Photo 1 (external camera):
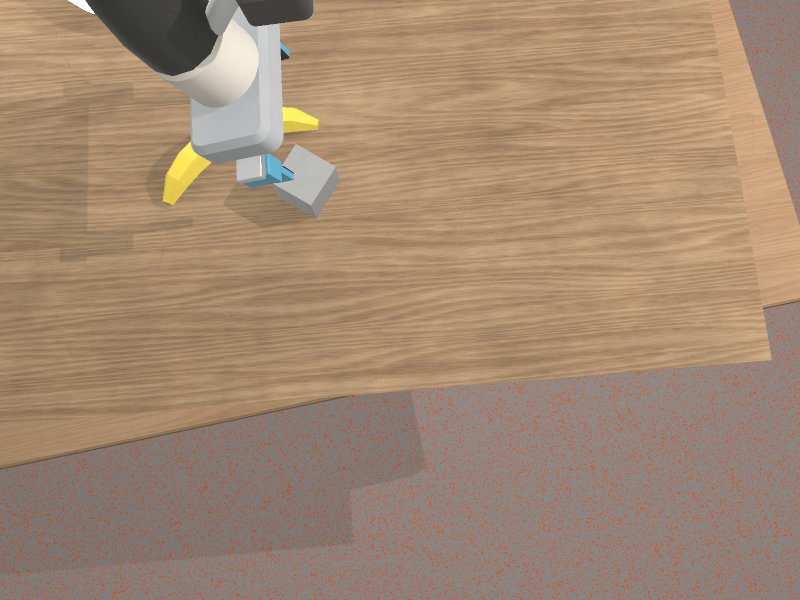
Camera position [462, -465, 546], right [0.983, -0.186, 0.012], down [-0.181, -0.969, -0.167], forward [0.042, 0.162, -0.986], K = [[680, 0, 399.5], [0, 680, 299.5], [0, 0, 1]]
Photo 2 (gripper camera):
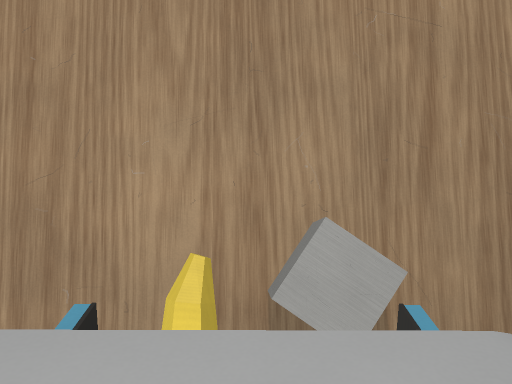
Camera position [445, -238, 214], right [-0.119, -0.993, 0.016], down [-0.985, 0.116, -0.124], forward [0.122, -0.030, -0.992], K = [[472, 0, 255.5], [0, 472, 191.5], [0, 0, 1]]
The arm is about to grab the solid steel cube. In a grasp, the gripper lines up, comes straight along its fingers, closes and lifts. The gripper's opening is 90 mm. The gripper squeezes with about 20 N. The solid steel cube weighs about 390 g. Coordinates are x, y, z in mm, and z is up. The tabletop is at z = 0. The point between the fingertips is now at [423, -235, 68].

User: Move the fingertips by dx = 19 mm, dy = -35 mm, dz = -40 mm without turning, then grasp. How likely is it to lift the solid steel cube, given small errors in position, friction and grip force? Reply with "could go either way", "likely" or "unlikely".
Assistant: could go either way
